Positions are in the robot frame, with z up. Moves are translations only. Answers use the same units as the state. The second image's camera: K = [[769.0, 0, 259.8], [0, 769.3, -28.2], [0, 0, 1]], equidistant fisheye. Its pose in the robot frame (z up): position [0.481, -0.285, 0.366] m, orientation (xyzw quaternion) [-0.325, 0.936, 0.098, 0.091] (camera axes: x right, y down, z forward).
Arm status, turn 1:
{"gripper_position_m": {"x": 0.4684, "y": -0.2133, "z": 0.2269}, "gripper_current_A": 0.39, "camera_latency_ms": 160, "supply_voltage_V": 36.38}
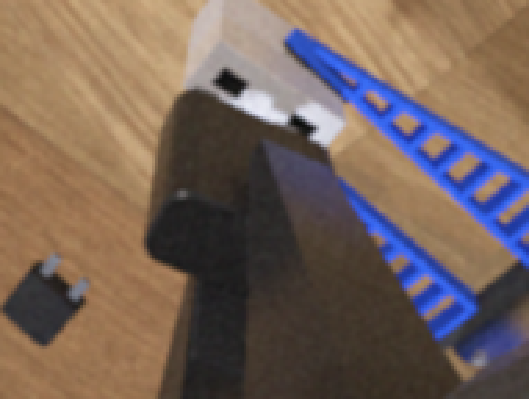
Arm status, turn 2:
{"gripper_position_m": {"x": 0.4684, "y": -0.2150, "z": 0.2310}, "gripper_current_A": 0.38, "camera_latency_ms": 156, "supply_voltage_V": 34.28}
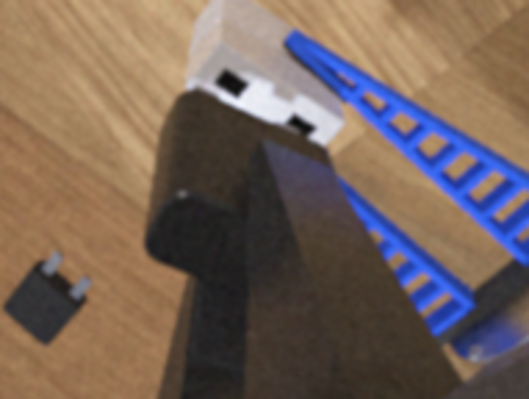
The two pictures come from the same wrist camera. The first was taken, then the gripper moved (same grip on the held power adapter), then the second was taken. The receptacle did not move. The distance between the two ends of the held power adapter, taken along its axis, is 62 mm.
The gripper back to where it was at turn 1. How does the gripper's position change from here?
{"x": 0.0000, "y": 0.0017, "z": -0.0041}

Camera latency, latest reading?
156 ms

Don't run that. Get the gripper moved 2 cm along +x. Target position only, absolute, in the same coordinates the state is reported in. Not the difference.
{"x": 0.4884, "y": -0.2150, "z": 0.2310}

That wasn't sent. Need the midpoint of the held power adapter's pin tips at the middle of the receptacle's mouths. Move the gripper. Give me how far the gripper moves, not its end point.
{"x": -0.0032, "y": -0.0004, "z": -0.0121}
